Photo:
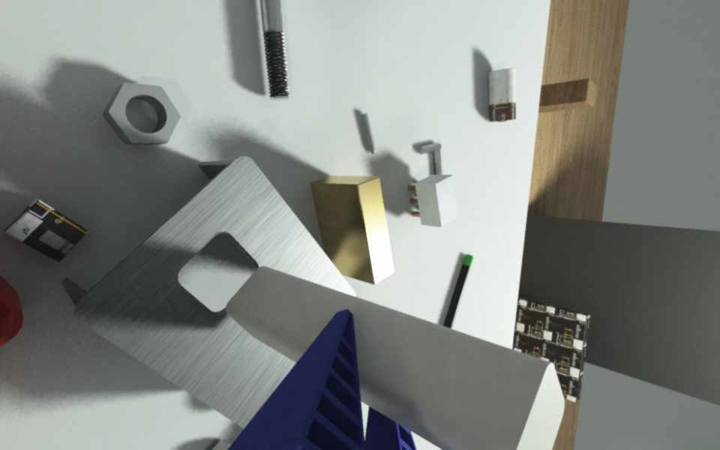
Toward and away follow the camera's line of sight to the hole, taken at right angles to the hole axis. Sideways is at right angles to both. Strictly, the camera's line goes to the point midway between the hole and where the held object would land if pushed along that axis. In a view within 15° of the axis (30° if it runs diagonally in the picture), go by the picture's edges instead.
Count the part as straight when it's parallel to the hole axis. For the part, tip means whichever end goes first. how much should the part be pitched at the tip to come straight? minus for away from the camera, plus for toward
-2°
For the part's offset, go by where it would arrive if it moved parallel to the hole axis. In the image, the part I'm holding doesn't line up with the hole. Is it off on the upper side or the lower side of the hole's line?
lower
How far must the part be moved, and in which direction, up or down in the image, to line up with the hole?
3.7 mm up
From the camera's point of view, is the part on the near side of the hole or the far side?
The far side.
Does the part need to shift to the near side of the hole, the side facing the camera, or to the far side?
near
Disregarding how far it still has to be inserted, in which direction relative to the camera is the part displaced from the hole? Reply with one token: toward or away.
away
